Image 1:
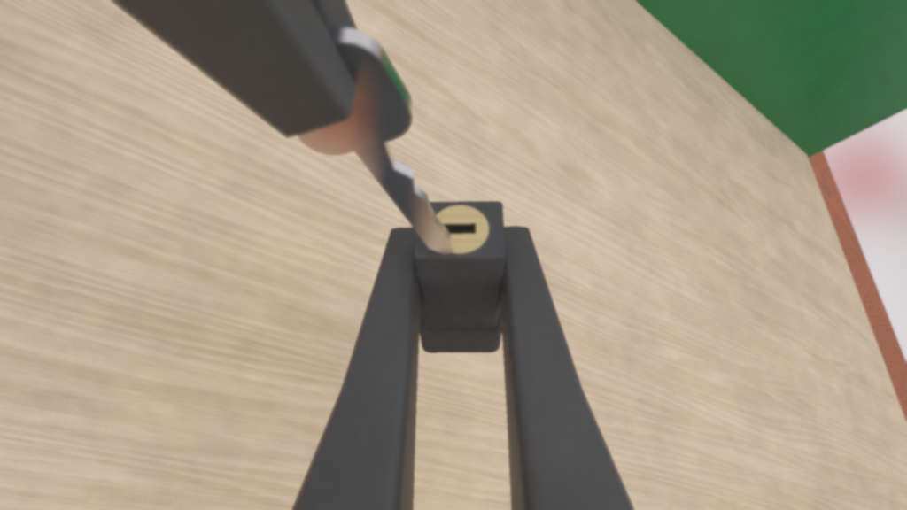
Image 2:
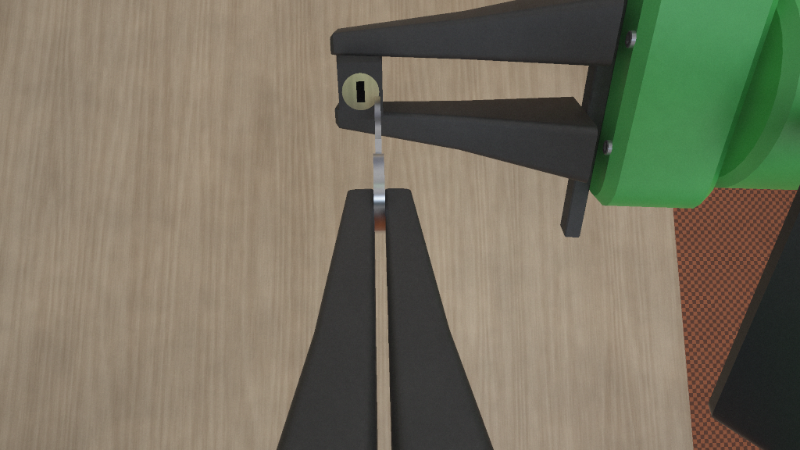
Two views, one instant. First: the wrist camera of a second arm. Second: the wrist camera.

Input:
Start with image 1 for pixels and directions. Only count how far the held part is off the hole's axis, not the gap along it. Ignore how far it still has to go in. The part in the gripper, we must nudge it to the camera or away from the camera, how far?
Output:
Away from the camera, 5 mm.
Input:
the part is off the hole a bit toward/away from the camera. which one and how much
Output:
toward, 5 mm
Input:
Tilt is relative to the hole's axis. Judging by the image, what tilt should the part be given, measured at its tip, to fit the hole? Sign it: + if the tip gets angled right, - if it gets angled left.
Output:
-21°
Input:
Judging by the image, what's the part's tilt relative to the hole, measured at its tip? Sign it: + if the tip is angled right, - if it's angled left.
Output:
21°
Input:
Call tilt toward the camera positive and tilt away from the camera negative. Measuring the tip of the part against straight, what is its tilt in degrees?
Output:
+2°
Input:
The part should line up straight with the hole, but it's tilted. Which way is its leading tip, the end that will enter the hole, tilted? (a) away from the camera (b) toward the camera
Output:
b
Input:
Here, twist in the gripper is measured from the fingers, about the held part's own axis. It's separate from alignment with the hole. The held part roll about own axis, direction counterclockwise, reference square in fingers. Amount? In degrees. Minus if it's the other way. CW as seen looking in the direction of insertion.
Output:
0
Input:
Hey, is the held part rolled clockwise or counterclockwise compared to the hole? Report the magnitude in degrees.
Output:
0°
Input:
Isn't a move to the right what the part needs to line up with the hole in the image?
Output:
Yes
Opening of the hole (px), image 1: (459,228)
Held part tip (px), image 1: (448,249)
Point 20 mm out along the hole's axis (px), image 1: (459,165)
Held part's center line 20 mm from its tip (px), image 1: (406,189)
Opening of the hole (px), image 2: (360,91)
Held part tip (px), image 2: (377,98)
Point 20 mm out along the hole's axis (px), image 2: (361,110)
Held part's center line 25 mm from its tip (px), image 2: (378,150)
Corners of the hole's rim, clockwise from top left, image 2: (356,81), (364,81), (365,102), (357,102)
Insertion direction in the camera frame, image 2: [-0.08, -0.50, 0.86]
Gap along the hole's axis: 1 mm
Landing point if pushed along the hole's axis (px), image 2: (377,98)
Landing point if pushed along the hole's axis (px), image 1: (449,250)
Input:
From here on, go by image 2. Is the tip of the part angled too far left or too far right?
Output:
Too far right
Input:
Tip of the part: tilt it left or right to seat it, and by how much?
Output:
Left by 3°
